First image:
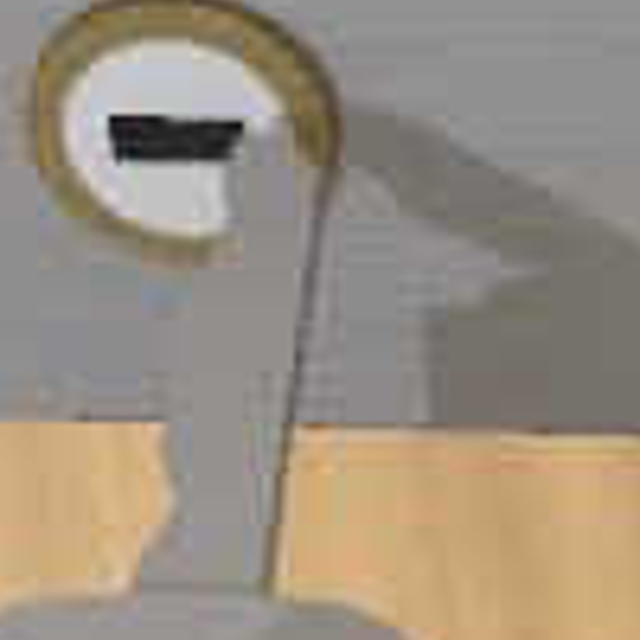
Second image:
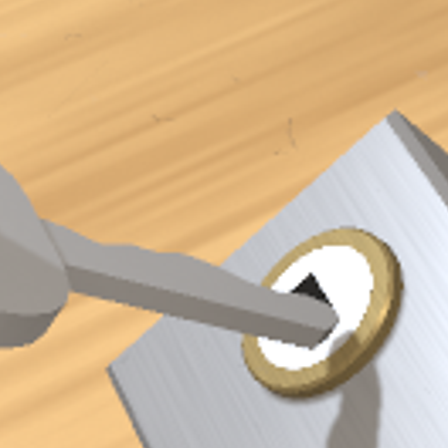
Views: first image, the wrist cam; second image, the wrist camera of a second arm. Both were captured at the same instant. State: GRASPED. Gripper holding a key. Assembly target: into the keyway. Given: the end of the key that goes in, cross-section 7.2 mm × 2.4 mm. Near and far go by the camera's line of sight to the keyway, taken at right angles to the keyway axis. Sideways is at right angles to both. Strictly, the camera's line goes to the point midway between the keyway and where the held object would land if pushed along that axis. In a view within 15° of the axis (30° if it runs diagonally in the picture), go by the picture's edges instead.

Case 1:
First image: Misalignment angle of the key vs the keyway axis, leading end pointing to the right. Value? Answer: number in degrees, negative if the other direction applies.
-8
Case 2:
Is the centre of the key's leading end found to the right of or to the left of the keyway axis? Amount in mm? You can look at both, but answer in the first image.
right, 4.5 mm
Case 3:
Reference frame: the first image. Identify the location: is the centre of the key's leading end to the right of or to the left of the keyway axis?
right
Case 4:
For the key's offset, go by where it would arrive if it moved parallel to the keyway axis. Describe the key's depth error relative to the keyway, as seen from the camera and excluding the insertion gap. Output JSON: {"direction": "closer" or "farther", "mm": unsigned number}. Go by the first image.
{"direction": "closer", "mm": 2.9}
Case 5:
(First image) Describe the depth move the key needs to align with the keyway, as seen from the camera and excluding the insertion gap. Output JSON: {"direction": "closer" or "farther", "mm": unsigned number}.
{"direction": "farther", "mm": 2.9}
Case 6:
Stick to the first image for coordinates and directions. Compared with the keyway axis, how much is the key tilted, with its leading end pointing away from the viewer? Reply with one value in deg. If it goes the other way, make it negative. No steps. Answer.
-15
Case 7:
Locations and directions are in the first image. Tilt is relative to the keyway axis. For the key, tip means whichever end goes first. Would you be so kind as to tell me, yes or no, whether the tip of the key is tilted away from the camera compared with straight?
No
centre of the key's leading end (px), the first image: (264, 145)
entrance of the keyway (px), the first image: (179, 140)
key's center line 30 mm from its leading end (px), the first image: (193, 590)
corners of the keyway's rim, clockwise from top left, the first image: (107, 114), (246, 118), (251, 165), (113, 161)
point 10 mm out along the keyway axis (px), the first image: (142, 236)
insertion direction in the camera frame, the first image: [0.00, -0.54, 0.84]
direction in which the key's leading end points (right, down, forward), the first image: [-0.02, -0.76, 0.65]
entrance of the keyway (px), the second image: (314, 306)
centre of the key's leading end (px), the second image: (329, 322)
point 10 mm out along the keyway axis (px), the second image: (248, 260)
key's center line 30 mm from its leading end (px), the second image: (50, 251)
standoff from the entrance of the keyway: 2.0 mm
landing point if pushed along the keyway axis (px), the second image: (342, 331)
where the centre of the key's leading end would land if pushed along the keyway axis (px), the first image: (271, 126)
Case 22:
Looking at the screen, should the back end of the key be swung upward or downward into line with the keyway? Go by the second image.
upward
